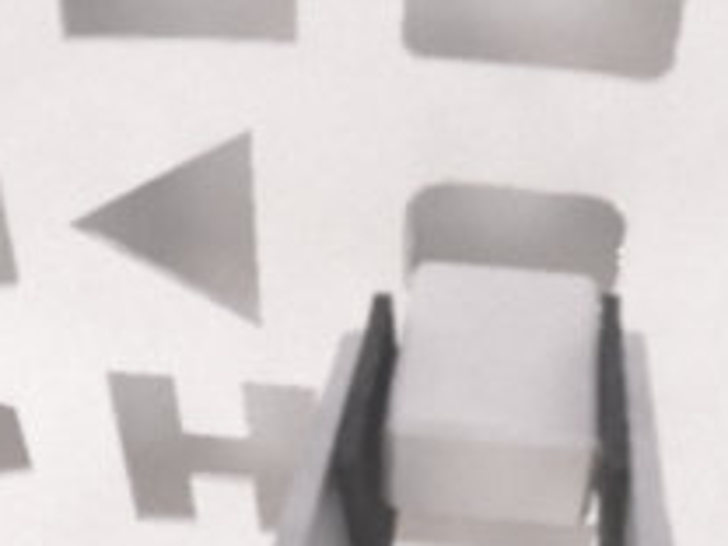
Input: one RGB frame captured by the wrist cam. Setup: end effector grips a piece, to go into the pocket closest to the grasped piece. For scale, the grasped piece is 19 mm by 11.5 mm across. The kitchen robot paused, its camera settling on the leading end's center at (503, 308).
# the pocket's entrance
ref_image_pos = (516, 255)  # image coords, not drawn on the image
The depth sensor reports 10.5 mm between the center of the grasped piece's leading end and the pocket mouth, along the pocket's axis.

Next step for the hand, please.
It's lined up and straight, so guide it straight in.
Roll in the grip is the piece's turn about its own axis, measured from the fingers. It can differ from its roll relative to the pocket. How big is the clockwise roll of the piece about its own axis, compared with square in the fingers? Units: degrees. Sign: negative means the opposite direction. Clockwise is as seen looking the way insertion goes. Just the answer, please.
6
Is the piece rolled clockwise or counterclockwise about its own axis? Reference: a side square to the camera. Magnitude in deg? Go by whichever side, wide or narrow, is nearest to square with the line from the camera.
clockwise, 1 degree
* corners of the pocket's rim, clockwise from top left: (413, 183), (631, 204), (610, 323), (408, 304)
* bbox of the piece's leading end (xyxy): [421, 263, 588, 350]
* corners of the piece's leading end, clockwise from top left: (424, 263), (588, 278), (577, 350), (421, 336)
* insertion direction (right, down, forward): [0.01, -0.69, 0.72]
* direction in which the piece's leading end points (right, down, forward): [0.01, -0.69, 0.72]
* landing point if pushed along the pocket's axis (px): (507, 254)
